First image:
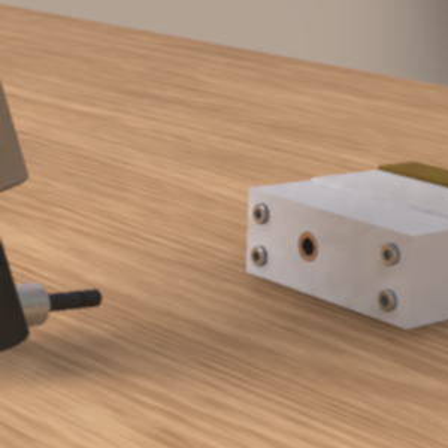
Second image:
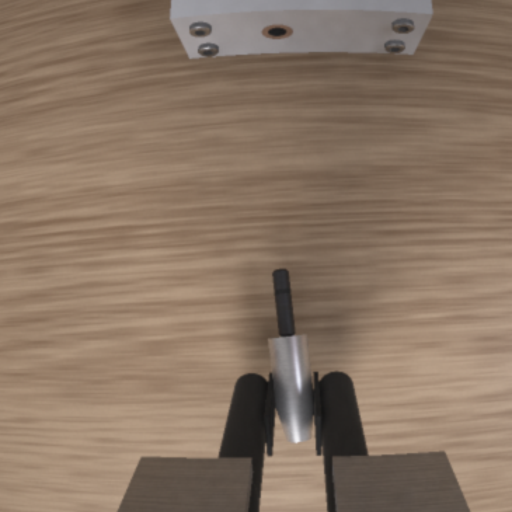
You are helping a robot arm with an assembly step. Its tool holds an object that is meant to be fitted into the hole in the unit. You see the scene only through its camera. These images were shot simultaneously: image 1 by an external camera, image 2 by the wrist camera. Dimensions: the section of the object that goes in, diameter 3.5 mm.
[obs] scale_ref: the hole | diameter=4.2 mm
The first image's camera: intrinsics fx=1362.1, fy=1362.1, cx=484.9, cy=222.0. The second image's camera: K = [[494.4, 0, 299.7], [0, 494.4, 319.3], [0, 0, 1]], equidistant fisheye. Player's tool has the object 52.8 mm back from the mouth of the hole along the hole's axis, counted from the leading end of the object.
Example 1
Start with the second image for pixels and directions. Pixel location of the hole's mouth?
(277, 31)
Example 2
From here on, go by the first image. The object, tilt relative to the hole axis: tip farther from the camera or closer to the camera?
farther
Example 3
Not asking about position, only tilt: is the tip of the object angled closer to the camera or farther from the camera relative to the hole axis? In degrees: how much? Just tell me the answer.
farther, 6.5 degrees
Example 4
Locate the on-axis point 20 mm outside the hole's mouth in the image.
(235, 258)
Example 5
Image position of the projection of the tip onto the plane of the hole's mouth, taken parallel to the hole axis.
(306, 261)
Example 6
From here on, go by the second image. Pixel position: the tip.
(280, 269)
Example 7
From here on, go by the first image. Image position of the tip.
(98, 297)
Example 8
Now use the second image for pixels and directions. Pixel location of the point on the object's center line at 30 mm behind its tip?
(296, 412)
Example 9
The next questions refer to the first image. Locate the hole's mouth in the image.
(308, 246)
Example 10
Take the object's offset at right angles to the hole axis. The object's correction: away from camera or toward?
Toward the camera.
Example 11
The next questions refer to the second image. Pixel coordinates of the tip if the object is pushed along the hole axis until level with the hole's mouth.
(276, 38)
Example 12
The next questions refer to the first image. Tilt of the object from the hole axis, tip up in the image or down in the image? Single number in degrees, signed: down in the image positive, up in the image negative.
3.3
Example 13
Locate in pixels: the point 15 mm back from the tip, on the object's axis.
(32, 304)
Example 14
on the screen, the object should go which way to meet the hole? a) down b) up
b
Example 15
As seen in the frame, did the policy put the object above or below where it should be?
Below
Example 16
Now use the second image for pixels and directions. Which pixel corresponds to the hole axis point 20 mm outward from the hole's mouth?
(278, 113)
